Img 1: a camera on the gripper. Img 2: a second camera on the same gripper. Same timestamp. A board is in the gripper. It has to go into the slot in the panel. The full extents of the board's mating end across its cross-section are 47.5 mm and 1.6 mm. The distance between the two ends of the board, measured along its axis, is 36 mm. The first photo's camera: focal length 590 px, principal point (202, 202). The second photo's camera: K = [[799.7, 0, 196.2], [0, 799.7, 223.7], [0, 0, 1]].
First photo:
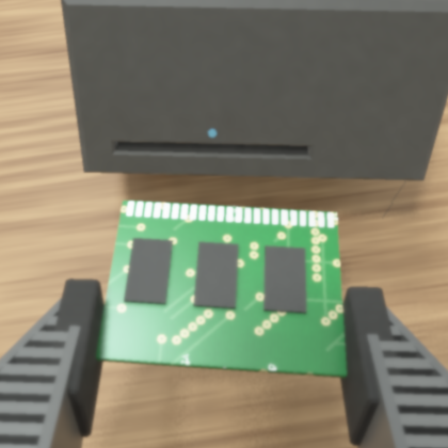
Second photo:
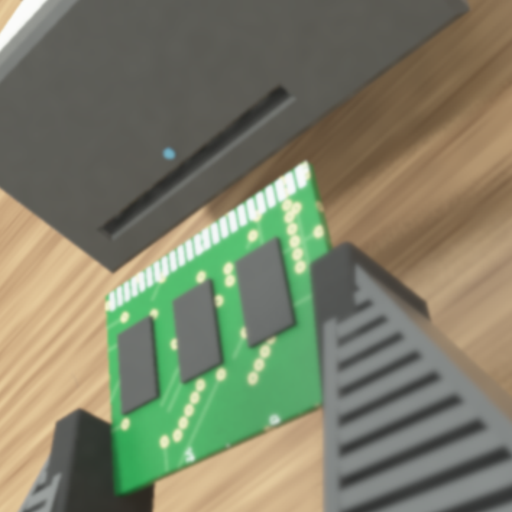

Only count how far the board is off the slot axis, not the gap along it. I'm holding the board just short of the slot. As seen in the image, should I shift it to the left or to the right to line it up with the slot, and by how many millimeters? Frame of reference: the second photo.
To the left, 4.1 mm

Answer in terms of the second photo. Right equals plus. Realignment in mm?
-4.1 mm

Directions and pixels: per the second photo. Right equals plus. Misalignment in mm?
4.1 mm

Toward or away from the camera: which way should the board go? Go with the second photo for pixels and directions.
Away from the camera

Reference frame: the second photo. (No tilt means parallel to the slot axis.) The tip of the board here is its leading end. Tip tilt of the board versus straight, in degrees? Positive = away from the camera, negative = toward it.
-14°

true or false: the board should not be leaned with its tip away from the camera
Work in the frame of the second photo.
false

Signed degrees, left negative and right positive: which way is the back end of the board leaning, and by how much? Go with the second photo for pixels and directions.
+15°

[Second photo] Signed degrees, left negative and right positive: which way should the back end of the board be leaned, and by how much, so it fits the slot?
-15°
